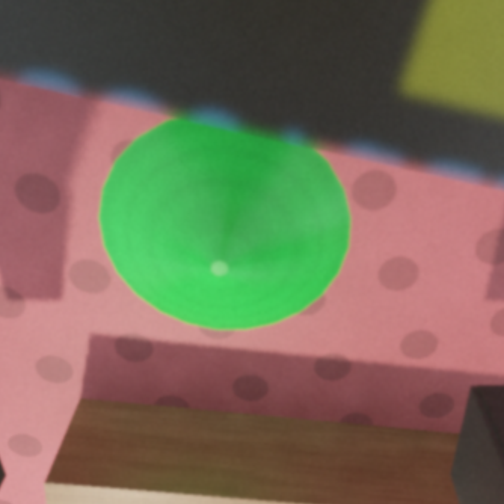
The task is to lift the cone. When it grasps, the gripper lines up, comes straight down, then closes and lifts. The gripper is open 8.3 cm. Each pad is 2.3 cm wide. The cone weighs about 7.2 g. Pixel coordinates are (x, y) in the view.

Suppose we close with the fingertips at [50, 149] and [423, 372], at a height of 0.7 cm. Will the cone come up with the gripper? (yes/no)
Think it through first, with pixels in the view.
Way in: clear.
The fingers overlap it by 0.5 cm from their tips.
They meet a corner or a slope.
That's too steep for friction to hold.
Answer: no
